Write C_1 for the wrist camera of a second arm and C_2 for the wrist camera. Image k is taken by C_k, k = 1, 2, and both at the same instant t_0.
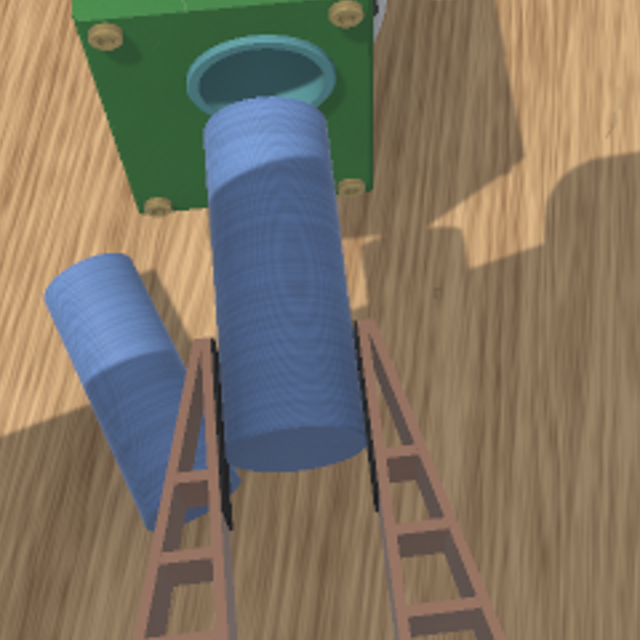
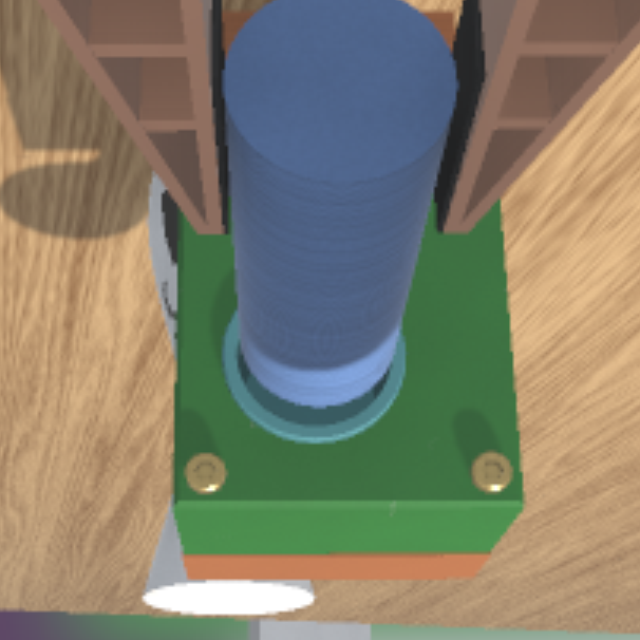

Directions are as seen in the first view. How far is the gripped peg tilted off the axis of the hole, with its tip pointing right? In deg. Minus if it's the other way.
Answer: -1
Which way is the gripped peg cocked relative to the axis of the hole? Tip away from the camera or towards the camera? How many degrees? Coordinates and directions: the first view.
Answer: 0°
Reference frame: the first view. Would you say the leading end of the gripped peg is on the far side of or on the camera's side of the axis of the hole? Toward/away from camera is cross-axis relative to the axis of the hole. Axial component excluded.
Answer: camera's side
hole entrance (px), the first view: [261, 85]
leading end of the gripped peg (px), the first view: [265, 130]
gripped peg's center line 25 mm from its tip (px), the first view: [276, 240]
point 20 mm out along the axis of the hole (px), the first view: [268, 167]
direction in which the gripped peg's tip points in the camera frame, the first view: [-0.12, -0.85, 0.51]
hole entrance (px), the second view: [314, 352]
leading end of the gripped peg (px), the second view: [318, 333]
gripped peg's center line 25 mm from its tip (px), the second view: [324, 260]
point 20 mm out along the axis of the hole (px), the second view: [319, 301]
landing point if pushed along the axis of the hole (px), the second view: [314, 362]
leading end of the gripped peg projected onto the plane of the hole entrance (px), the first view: [261, 80]
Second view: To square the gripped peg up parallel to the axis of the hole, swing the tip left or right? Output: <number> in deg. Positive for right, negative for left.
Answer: -1
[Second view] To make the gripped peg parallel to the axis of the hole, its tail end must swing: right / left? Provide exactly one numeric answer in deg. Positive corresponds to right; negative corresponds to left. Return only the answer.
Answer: 1
